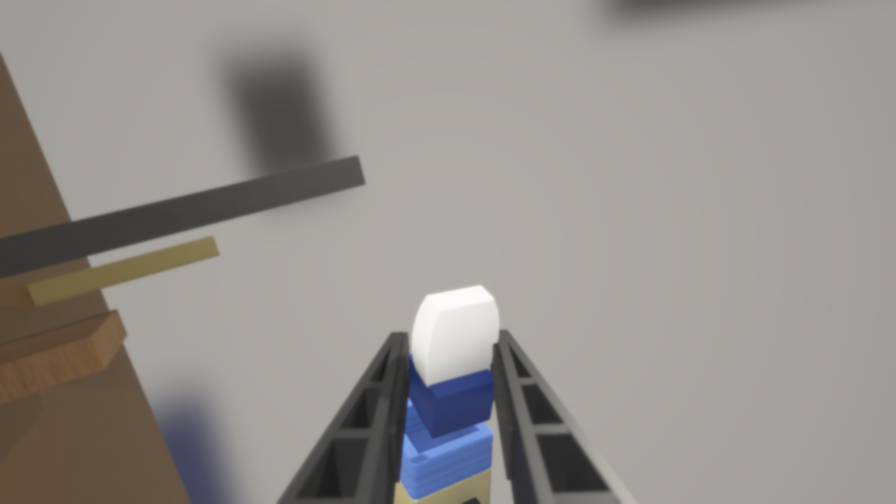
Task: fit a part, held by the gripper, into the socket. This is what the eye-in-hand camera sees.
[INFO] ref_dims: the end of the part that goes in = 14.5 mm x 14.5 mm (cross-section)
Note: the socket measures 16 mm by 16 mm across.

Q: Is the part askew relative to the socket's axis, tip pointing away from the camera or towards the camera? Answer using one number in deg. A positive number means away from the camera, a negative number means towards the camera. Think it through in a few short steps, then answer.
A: If it were straight, the part would be seen about 52° from end-on
It's seen about 45° from end-on
Its back end leans 52 - 45 = 7° towards the camera, so its tip points away from the camera
Answer: 7
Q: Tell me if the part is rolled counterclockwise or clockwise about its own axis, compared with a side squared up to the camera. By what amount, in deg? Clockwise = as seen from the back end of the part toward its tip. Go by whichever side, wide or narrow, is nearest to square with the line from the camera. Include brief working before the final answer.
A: Across its tip, its midline runs from [419, 416] to [472, 399]
Square to the camera, that would run from [417, 403] to [476, 412]
So it's rolled about 32° counterclockwise
Answer: 32 deg counterclockwise
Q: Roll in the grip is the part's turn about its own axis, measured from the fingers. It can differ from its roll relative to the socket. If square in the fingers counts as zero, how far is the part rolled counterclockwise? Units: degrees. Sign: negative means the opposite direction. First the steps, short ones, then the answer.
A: Across its tip, its midline runs from [419, 416] to [472, 399]
Square in the fingers, that would run from [416, 405] to [476, 409]
So it's rolled about 26° counterclockwise
Answer: 26
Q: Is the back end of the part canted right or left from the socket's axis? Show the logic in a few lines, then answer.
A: Tip at [446, 407]
20 mm back along its center line: [455, 337]
If it were straight, that would be at [447, 330]
The difference has a component of 8.3 px right
At about 4.7 px/mm, that's 8.3 / 4.7 = 1.8 mm
Its back end leans asin(1.8 / 20) = 5° that way, so its tip points left
Answer: Right
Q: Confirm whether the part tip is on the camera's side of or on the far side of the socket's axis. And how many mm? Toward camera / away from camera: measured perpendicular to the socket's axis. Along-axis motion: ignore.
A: 5.7 mm to the camera's side
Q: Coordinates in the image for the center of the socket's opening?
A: [433, 420]
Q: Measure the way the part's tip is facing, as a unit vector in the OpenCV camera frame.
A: [-0.09, 0.89, 0.45]
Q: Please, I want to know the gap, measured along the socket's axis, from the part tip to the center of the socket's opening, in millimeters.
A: 8.3
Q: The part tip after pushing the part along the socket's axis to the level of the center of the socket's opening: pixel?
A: [446, 437]
